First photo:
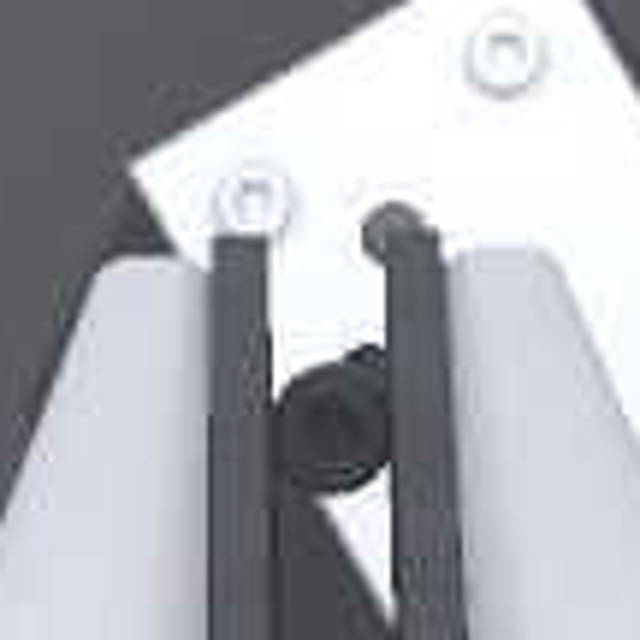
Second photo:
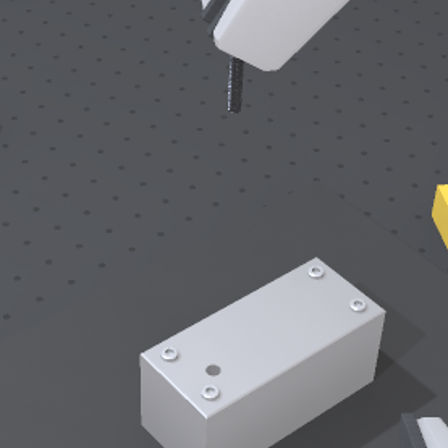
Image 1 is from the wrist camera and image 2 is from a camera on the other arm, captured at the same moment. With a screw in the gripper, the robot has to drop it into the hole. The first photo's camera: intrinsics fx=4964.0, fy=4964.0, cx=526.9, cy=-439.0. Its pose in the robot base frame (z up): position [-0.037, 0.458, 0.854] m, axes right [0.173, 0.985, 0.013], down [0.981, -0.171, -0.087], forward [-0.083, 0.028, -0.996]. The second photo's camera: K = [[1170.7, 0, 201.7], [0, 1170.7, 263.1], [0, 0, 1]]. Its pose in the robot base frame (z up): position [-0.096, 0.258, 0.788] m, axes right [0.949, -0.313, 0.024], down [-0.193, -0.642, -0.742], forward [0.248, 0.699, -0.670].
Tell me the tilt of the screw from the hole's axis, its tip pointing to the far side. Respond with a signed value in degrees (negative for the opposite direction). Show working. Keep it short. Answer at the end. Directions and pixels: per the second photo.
Tip at [234, 109]
10 mm back along its center line: [236, 70]
If it were straight, that would be at [236, 69]
The difference has a component of 0.9 px to the near side
At about 2.65 px/mm, that's 0.9 / 2.65 = 0.3 mm
Its back end leans asin(0.3 / 10) = 2° that way, so its tip points to the far side
=> 2
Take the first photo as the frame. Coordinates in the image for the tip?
[370, 378]
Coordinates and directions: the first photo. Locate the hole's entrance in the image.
[394, 235]
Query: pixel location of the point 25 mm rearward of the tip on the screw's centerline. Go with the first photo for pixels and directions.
[333, 428]
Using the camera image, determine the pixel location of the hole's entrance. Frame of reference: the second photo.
[213, 370]
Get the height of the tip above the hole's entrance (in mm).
81.0 mm
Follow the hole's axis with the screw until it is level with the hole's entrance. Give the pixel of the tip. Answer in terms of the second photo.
[220, 369]
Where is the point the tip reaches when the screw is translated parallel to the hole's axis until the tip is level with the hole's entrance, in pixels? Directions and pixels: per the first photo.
[396, 270]
